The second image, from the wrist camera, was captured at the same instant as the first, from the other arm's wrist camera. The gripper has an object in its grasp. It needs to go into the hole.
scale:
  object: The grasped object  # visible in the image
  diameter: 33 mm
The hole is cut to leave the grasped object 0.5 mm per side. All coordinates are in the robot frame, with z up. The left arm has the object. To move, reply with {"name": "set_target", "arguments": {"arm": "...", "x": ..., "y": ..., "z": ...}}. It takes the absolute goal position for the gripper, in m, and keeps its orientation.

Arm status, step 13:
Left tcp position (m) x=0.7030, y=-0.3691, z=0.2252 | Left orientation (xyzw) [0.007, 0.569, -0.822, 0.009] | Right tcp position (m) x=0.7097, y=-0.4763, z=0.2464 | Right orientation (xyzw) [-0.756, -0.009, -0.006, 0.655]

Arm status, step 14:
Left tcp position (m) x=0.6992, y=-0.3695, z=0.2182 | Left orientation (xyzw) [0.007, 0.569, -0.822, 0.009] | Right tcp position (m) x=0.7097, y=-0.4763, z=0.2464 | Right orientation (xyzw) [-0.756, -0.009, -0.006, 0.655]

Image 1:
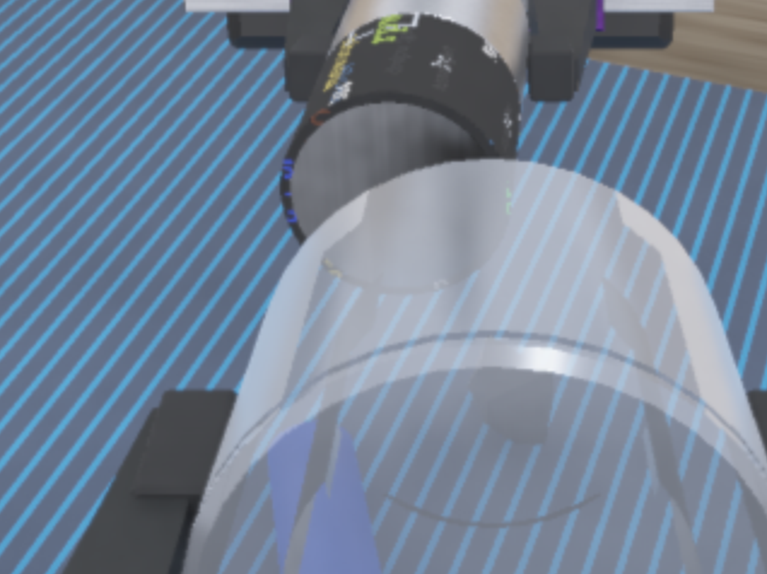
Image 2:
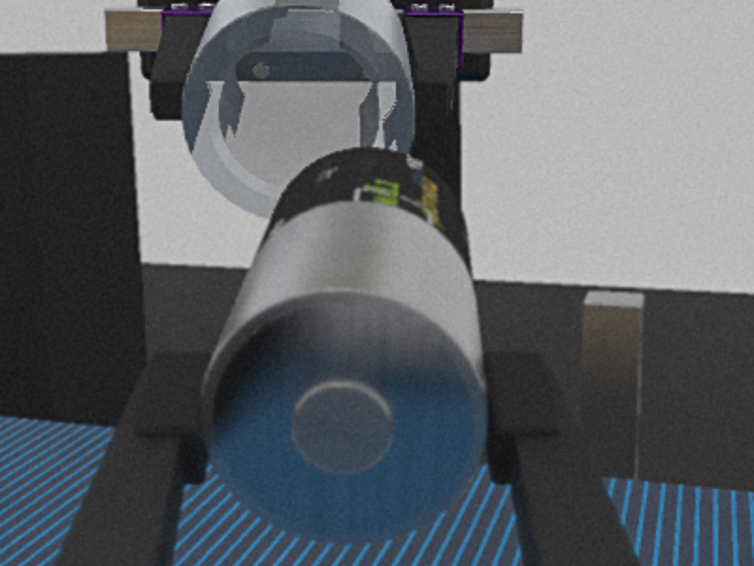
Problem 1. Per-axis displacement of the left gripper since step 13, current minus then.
x=-0.0038, y=-0.0004, z=-0.0070
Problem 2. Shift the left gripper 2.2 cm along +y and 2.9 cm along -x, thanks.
{"name": "set_target", "arguments": {"arm": "left", "x": 0.6702, "y": -0.3475, "z": 0.2182}}
